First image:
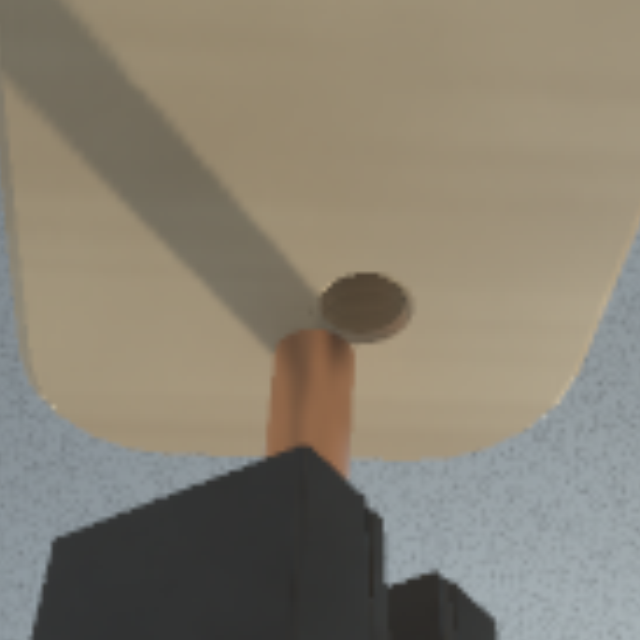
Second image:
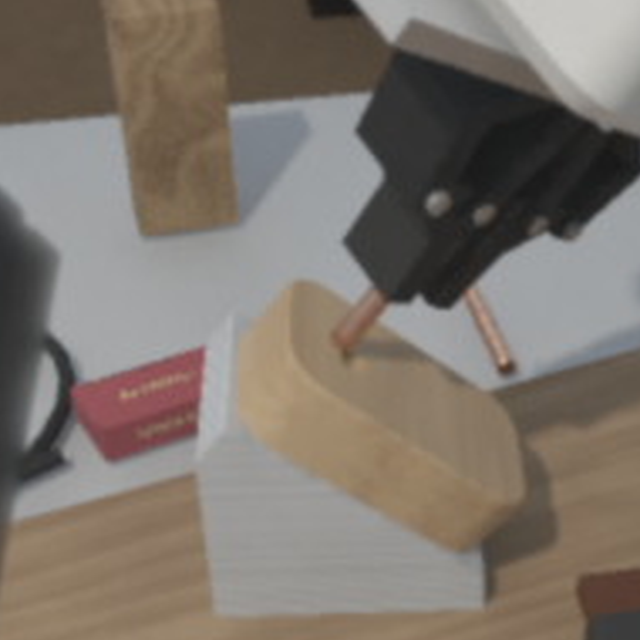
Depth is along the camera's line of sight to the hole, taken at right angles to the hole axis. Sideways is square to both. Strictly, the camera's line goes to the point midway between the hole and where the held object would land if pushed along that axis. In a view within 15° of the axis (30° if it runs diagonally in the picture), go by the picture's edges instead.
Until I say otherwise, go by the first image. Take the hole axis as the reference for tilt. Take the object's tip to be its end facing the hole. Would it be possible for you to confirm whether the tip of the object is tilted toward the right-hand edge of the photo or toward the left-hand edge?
It is tilted toward the right-hand edge.
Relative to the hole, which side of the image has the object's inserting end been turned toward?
Right
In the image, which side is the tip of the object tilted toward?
Right
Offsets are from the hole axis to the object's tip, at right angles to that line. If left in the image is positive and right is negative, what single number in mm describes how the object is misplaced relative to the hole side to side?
+3.5 mm
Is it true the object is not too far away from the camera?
No
